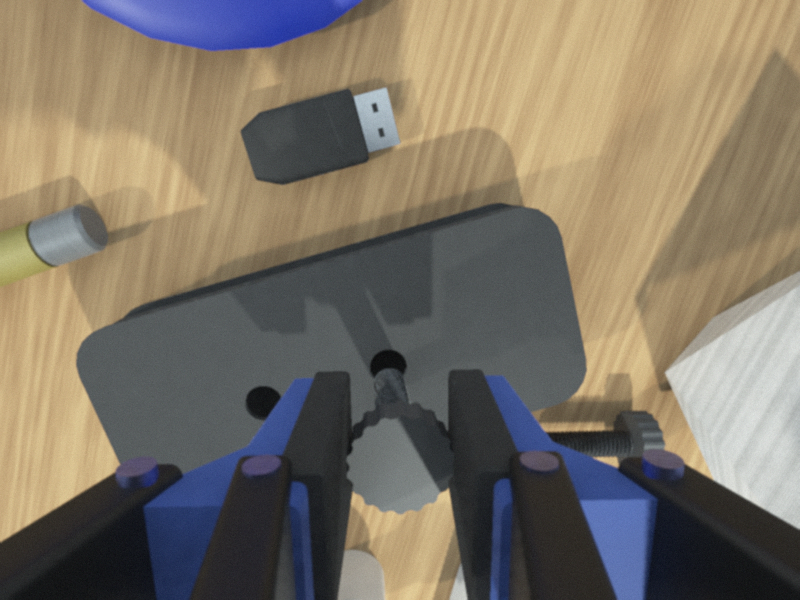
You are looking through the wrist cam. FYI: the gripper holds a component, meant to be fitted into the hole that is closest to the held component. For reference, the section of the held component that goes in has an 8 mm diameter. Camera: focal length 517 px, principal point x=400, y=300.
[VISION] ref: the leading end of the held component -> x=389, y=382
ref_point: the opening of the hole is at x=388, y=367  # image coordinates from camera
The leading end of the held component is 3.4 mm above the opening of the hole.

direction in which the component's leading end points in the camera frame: [-0.07, -0.23, 0.97]
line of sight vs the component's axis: 23 degrees
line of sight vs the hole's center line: 21 degrees
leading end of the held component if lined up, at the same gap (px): x=389, y=372
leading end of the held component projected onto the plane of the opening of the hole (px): x=388, y=377
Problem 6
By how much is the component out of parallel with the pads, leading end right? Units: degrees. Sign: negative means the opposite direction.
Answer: -4
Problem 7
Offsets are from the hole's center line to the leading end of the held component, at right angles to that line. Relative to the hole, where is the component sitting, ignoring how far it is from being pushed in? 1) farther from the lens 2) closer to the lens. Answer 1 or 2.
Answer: 1
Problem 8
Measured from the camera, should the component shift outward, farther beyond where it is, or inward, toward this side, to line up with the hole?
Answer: Inward
